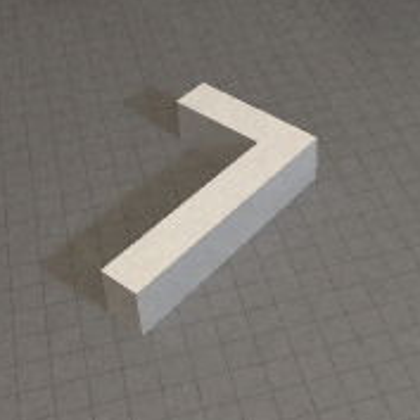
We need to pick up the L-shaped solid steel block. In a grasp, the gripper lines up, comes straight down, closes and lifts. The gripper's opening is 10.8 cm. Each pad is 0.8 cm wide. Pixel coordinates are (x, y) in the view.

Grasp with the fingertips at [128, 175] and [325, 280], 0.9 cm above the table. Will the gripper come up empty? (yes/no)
no
